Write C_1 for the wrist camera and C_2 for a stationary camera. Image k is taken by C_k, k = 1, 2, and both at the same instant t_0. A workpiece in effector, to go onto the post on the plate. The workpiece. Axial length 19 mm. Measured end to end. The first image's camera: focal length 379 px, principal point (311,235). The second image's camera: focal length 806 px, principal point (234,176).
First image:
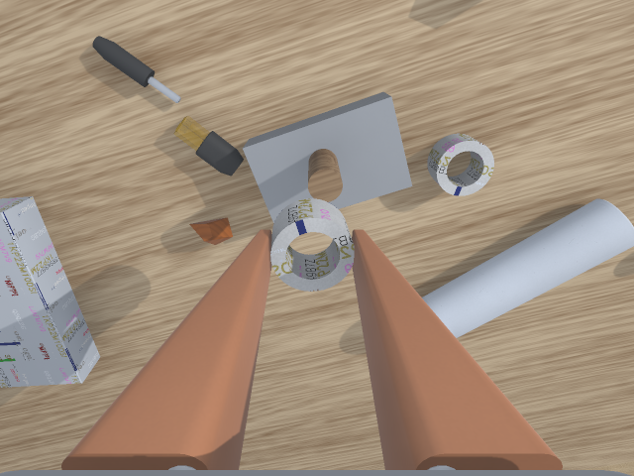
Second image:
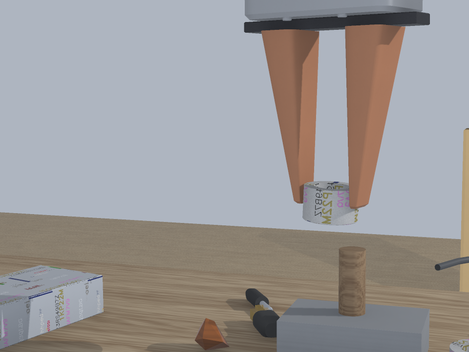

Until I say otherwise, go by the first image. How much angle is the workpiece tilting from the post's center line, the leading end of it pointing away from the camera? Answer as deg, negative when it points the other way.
-0.8
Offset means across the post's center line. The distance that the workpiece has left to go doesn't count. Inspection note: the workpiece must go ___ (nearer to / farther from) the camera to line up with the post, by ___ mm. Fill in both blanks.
Nearer to, 13.8 mm
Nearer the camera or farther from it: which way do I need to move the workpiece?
Nearer the camera.
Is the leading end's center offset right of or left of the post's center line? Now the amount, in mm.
left, 7.3 mm
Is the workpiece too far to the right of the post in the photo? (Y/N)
N
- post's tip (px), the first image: (325,186)
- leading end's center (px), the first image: (310,233)
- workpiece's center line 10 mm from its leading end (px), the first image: (311,244)
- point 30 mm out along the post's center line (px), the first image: (327,212)
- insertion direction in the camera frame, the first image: [0.00, -0.44, 0.90]
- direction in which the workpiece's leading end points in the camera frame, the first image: [-0.06, -0.45, 0.89]
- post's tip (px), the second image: (352,249)
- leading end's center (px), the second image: (330,219)
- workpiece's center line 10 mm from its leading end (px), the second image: (330,201)
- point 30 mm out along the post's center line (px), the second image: (352,197)
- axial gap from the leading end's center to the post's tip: 18.8 mm
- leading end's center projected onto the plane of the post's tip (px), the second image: (329,251)
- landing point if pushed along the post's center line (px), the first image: (310,215)
